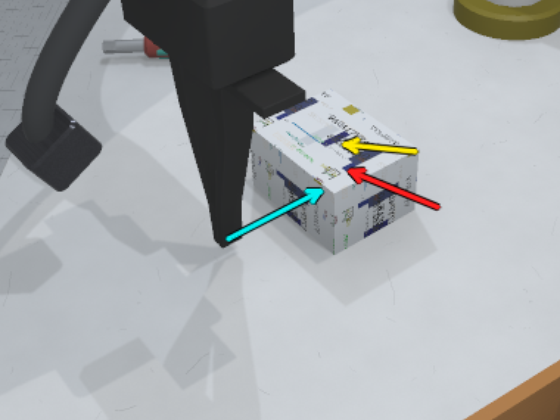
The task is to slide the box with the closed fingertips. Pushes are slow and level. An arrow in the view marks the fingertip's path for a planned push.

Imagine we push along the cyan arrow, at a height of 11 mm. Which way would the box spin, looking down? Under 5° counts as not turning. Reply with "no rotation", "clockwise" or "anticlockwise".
no rotation
